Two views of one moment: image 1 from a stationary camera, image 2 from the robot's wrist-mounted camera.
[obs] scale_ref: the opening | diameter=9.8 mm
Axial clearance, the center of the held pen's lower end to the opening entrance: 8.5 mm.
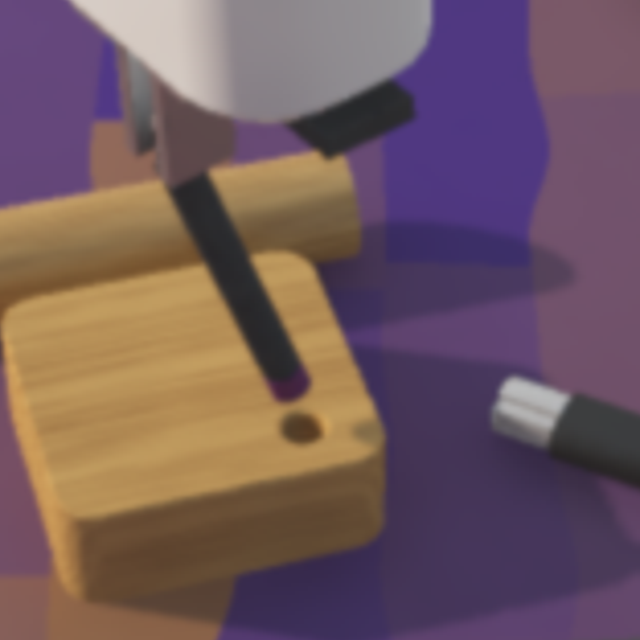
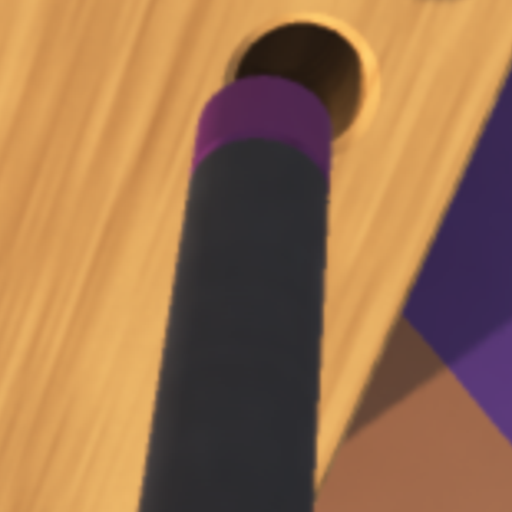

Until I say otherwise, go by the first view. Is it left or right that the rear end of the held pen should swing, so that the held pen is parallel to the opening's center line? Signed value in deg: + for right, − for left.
18
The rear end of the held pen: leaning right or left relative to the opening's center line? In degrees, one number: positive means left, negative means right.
18
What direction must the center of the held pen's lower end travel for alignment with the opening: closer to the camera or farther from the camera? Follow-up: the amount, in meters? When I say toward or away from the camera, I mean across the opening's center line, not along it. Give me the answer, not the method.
closer, 0.0024 m
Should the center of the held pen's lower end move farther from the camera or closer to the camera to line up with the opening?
closer
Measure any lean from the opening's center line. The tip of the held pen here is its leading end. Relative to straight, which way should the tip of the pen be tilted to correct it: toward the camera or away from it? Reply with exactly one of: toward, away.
toward
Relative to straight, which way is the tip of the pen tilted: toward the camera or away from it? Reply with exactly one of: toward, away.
away
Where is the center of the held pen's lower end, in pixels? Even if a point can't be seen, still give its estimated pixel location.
(293, 390)
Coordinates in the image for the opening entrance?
(303, 426)
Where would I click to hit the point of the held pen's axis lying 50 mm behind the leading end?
(214, 234)
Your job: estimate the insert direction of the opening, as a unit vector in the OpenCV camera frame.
[-0.04, 0.76, 0.65]
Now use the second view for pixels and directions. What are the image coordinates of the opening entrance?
(301, 90)
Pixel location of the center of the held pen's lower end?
(265, 126)
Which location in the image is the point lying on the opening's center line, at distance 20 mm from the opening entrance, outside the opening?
(326, 172)
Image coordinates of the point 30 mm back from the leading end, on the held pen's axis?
(235, 418)
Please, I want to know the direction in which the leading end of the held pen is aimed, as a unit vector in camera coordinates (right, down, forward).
[0.11, -0.63, 0.77]
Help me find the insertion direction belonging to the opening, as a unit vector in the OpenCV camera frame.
[0.00, -0.38, 0.93]
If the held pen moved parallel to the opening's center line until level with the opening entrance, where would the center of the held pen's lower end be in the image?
(258, 93)
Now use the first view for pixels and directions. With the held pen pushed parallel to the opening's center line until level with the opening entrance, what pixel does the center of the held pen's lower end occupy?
(293, 418)
